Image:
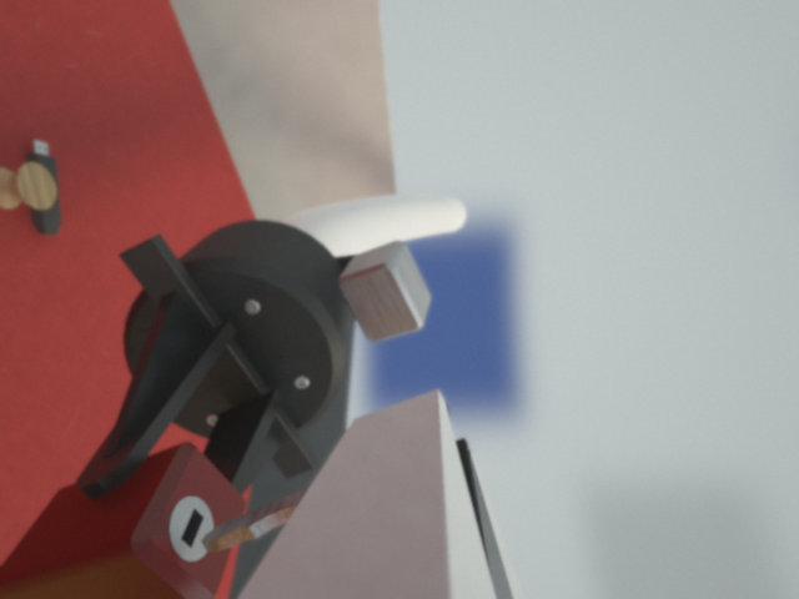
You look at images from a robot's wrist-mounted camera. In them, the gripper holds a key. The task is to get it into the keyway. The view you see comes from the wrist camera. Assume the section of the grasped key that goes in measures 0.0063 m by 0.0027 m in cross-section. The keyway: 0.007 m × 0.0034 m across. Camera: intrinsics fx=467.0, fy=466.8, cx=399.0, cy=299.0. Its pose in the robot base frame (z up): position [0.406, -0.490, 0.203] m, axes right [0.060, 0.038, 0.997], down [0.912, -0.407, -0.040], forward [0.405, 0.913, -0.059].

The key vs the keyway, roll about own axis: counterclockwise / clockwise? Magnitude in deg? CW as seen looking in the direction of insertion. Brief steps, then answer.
Across its leading end, its midline runs from (203, 537) to (209, 548)
Matched to the keyway, that would run from (202, 539) to (210, 547)
So it's rolled about 20° clockwise
Answer: 20° clockwise
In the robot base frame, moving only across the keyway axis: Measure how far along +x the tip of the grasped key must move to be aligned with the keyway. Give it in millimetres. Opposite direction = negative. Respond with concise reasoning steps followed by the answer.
Move toward the bottom of the picture ≈ -3.6 mm, along [0.70, -0.66, 0.27]
Move to the far side ≈ 1.0 mm, along [0.61, 0.75, 0.24]
x: -3.6 × 0.7 + 1.0 × 0.61 = -1.9 mm
Answer: -1.9
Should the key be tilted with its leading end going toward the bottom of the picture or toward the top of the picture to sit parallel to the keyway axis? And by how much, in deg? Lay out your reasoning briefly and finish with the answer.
Leading end at (206, 543)
20 mm back along its center line: (291, 509)
If it were straight, that would be at (293, 515)
The difference has a component of 7.1 px toward the top of the picture
At about 5.63 px/mm, that's 7.1 / 5.63 = 1.3 mm
Its back end leans asin(1.3 / 20) = 4° that way, so its leading end points toward the bottom of the picture
Answer: 4° up
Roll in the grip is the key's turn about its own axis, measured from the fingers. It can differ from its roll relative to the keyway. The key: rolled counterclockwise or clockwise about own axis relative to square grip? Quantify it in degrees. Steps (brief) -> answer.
Across its leading end, its midline runs from (203, 537) to (209, 548)
Square in the fingers, that would run from (202, 539) to (210, 547)
So it's rolled about 20° clockwise
Answer: 20° clockwise
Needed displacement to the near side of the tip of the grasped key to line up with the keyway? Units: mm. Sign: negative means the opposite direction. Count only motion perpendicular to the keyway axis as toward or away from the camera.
-1.0
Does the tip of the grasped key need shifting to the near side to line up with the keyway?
No
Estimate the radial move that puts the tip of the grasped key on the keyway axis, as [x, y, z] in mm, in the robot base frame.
[-1.9, 3.1, -0.7]
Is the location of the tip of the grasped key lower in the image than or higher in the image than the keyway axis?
Lower
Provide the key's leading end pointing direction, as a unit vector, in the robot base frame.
[0.40, -0.04, -0.91]
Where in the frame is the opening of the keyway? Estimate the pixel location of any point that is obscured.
(192, 527)
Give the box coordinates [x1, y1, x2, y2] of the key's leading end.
[200, 534, 212, 552]
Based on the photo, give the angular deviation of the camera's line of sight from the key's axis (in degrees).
50
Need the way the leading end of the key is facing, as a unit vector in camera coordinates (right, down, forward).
[-0.89, 0.42, 0.18]
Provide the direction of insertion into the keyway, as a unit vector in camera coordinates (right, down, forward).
[-0.91, 0.37, 0.20]
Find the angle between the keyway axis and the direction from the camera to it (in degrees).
49
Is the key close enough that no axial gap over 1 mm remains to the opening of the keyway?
No
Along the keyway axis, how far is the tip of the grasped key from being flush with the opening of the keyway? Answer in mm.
3.6 mm
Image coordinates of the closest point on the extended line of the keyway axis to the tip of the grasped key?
(207, 523)
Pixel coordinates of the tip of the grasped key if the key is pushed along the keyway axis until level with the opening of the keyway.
(191, 548)
